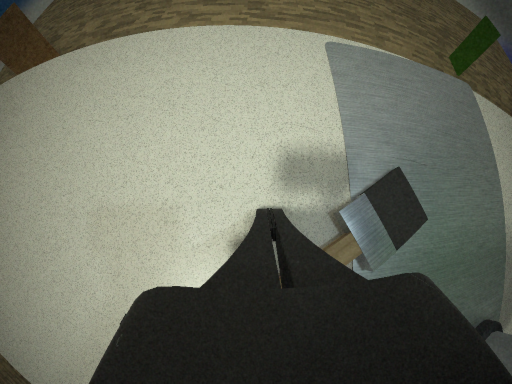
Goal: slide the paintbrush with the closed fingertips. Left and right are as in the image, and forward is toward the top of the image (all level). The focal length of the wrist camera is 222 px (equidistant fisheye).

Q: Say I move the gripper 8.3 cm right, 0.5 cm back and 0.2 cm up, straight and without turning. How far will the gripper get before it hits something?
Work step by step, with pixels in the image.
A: Path of the gripper's tip: [269, 213] to [376, 218]
Height above the table: 0.8 cm to 0.9 cm
After 4.1 cm, a finger hits the paintbrush at [338, 211].
Answer: About 4.1 cm

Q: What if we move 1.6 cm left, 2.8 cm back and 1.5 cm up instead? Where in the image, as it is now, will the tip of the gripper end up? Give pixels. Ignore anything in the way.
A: [245, 255]

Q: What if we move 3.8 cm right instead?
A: [321, 213]
